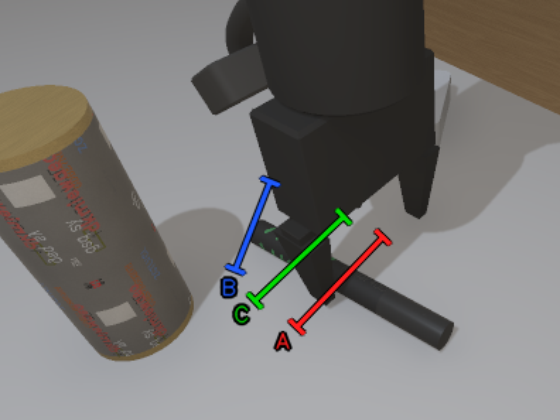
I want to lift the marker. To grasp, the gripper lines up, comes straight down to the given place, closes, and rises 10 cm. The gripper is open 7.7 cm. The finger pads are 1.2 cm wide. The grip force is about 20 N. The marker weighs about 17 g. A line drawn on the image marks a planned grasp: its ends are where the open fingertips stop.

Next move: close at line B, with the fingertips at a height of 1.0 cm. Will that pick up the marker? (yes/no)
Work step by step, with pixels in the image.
Open fingertips: (235, 269) and (270, 181)
Way in: clear.
The fingers overlap it by 0.6 cm from their tips.
They only catch its edge, so the first finger pushes it aside.
Answer: no
